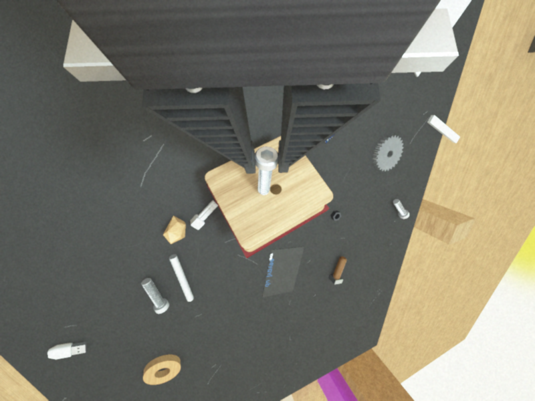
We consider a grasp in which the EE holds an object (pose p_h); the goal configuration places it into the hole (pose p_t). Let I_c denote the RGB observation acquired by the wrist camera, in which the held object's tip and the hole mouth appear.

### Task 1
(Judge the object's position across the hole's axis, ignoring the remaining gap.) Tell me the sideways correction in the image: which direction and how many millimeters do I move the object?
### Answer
Right, 10.1 mm
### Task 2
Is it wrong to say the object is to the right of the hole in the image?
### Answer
Yes
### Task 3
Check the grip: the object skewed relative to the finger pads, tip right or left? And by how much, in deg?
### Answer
left, 5°
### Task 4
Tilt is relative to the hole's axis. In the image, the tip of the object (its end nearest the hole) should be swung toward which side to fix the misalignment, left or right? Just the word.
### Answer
right
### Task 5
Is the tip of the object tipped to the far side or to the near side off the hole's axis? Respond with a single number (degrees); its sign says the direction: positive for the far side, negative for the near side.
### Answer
-8
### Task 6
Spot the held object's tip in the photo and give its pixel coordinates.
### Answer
(263,189)
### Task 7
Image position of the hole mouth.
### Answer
(275,188)
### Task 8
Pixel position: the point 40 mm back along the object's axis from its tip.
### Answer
(266,160)
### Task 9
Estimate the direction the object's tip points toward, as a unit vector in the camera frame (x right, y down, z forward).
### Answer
[-0.07, 0.42, 0.90]
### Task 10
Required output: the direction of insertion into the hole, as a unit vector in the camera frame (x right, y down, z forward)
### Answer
[-0.03, 0.30, 0.95]
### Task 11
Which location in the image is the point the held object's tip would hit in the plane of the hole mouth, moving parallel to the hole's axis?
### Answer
(263,190)
